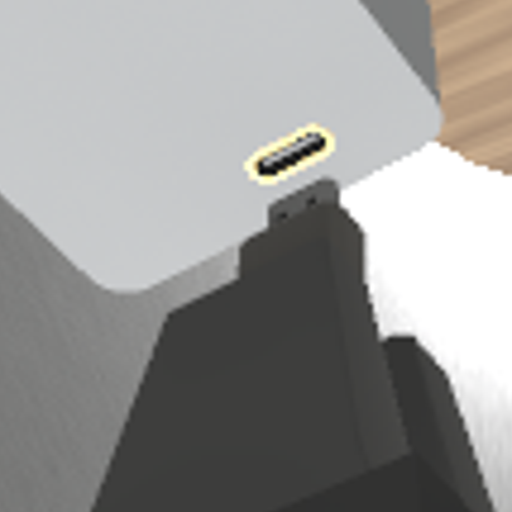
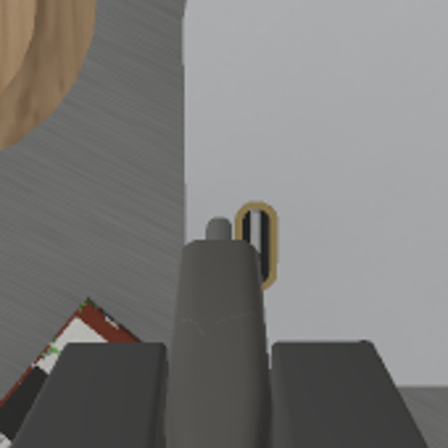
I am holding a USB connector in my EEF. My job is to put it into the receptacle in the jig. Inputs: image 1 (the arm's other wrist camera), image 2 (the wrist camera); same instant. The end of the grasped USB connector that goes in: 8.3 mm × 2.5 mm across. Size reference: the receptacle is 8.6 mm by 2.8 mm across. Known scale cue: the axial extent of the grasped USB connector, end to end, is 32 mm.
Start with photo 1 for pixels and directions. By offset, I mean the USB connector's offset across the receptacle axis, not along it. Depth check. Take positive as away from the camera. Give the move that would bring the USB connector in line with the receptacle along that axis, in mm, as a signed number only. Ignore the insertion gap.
-4
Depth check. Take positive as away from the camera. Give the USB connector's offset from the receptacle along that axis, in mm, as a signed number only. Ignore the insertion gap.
+4
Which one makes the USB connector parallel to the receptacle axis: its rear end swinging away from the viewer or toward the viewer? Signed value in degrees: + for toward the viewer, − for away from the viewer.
-1
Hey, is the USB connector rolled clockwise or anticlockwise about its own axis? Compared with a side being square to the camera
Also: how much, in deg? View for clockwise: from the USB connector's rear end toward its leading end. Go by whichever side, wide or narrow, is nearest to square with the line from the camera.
Anticlockwise, 35°
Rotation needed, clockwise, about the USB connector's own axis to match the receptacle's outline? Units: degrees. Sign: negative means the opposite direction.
0
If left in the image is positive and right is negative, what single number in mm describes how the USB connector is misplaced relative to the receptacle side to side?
-1 mm
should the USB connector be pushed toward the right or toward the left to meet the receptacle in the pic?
toward the left
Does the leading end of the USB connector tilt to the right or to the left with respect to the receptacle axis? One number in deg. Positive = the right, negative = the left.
1
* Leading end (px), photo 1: (303, 197)
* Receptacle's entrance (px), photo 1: (290, 154)
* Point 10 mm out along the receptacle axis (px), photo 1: (289, 216)
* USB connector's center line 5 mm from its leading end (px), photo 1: (302, 227)
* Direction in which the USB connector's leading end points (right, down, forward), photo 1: [-0.01, -0.62, 0.78]
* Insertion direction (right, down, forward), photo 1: [-0.02, -0.63, 0.77]
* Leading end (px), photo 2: (219, 254)
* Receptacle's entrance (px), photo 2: (256, 247)
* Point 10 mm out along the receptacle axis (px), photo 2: (259, 309)
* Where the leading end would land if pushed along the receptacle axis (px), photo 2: (219, 239)
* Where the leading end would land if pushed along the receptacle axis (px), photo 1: (303, 180)
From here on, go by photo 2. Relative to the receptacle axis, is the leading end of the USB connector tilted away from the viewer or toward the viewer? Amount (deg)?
0°
